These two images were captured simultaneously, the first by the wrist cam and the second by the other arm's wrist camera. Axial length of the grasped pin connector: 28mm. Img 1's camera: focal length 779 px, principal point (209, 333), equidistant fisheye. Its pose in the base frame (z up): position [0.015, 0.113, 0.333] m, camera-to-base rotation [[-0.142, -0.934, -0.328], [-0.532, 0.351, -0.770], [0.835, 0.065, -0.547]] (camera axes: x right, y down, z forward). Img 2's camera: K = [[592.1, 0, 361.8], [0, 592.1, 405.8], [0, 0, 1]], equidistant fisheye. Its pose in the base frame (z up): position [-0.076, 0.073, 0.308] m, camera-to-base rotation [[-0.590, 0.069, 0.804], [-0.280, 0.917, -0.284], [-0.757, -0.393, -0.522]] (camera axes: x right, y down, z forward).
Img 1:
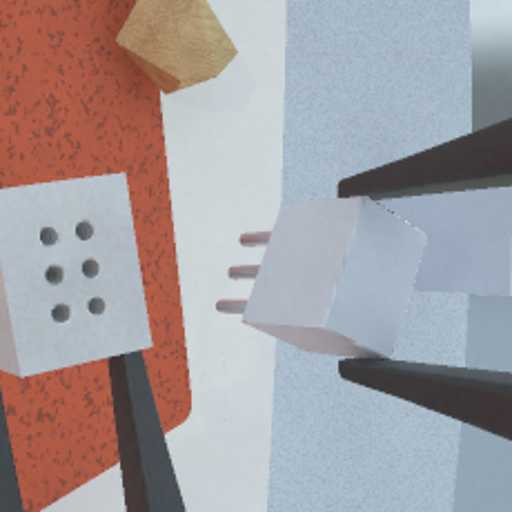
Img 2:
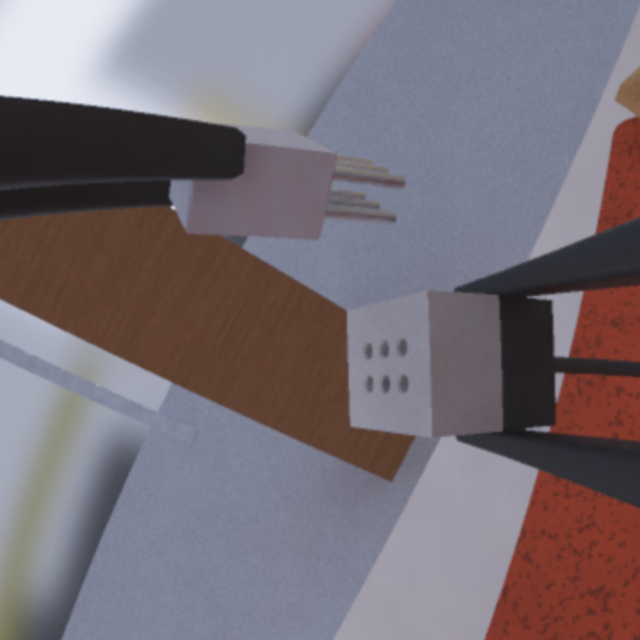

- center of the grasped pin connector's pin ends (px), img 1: (247, 279)
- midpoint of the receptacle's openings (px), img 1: (73, 271)
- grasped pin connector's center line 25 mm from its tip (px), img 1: (362, 278)
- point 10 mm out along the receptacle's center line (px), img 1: (101, 270)
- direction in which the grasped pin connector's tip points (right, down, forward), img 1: [-0.49, -0.05, 0.87]
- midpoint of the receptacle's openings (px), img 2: (384, 366)
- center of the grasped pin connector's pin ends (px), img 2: (381, 190)
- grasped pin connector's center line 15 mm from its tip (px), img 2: (280, 179)
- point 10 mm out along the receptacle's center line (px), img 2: (321, 367)
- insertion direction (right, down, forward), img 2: [0.89, -0.05, 0.45]
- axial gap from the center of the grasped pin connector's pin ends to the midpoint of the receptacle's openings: 2.5 mm
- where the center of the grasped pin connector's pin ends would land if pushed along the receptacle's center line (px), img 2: (396, 192)
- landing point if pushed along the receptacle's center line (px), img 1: (238, 279)
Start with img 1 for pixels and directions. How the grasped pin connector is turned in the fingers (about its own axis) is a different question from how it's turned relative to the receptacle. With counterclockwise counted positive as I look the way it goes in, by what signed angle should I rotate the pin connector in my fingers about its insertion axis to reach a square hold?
23°
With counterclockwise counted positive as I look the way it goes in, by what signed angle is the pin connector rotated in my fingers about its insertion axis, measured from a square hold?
-23°
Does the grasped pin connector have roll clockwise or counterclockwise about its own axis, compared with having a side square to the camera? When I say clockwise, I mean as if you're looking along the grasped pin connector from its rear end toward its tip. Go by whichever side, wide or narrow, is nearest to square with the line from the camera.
clockwise
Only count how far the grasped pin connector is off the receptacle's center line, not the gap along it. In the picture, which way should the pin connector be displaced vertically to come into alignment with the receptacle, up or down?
Up
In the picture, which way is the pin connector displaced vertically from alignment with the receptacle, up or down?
Down
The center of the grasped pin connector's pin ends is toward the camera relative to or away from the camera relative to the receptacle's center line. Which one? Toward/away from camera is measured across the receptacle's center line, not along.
away
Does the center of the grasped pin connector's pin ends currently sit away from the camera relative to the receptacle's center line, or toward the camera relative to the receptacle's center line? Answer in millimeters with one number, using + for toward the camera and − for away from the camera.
-25.3
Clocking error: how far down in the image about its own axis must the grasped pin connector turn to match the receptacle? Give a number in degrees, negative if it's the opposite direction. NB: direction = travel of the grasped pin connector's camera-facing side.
32
